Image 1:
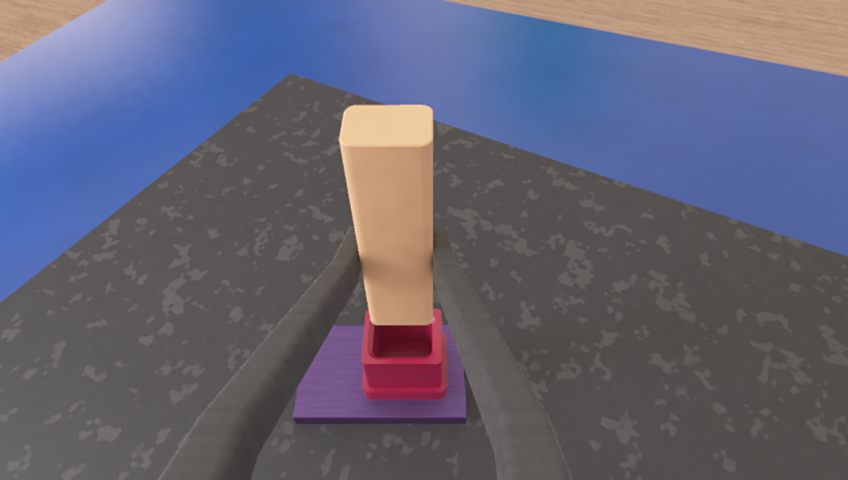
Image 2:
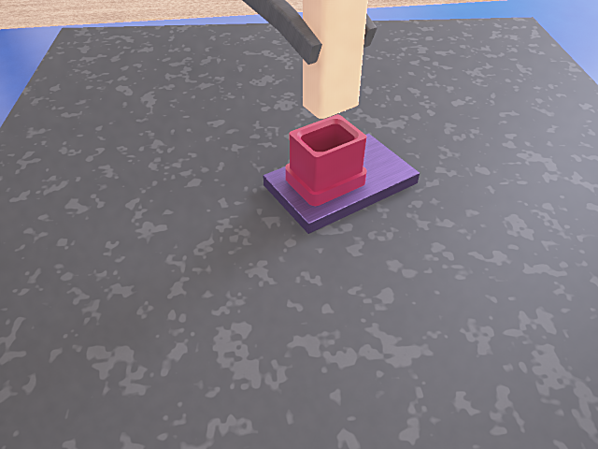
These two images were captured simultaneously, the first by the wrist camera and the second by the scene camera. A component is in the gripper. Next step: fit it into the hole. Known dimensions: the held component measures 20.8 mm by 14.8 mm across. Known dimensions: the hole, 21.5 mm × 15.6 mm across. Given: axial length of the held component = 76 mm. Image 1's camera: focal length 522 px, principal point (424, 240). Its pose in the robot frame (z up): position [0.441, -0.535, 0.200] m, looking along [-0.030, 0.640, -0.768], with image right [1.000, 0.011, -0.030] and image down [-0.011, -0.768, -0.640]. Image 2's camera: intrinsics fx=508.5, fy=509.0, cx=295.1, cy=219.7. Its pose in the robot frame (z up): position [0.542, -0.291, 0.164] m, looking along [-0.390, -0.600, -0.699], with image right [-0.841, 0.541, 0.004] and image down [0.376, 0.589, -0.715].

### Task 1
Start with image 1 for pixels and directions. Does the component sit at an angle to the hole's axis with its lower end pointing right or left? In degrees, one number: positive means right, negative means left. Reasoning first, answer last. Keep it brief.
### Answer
Lower end at (402, 306)
50 mm back along its center line: (393, 203)
If it were straight, that would be at (390, 203)
The difference has a component of 3.2 px right
At about 3.79 px/mm, that's 3.2 / 3.79 = 0.8 mm
Its top leans asin(0.8 / 50) = 1° that way, so its lower end points left
Final answer: -1
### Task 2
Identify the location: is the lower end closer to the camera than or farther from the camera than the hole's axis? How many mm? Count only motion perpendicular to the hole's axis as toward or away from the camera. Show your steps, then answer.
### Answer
Image 1: lower end at (402, 306), hole at (402, 335)
Image 2: lower end at (330, 104), hole at (327, 134)
Let g be the gap along the axis, d the offset away from image 1's camera, and s the offset to the right in image 1
s ≈ 1.2 mm
In image 1 it looks 9.6 mm out along the axis: 0.5 g + 0.87 d - 0.01 s = 9.6
In image 2 it looks 12.5 mm out along the axis: 0.82 g - 0.4 d - 0.4 s = 12.5
Solving: g = 16.6 mm, d = 1.5 mm
Final answer: farther, 1.5 mm
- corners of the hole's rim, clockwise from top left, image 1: (374, 317), (432, 316), (432, 355), (370, 355)
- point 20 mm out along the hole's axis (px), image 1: (398, 305)
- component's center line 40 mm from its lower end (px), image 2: (334, 9)
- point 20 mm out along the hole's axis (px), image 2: (330, 94)
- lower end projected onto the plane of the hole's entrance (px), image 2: (328, 137)
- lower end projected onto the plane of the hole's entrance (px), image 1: (405, 331)
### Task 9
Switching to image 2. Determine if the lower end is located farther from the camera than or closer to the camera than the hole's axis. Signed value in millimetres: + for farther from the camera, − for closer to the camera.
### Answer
-2.0
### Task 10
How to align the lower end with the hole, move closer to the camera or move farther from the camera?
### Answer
farther
